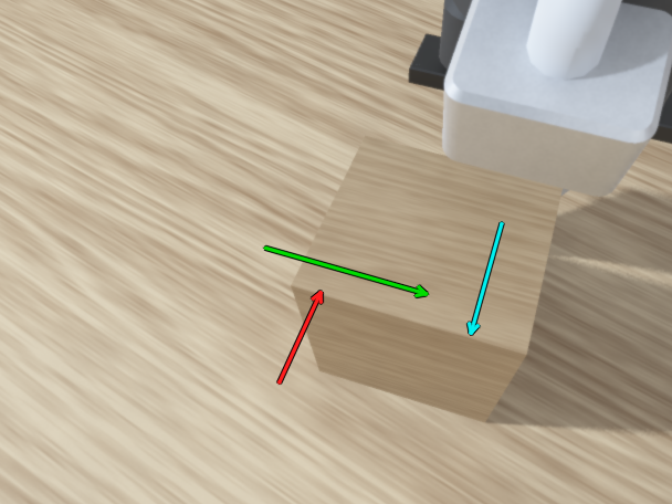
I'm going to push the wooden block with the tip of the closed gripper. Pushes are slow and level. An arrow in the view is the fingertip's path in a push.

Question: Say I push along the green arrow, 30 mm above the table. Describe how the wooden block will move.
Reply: It slides along with almost no turn.
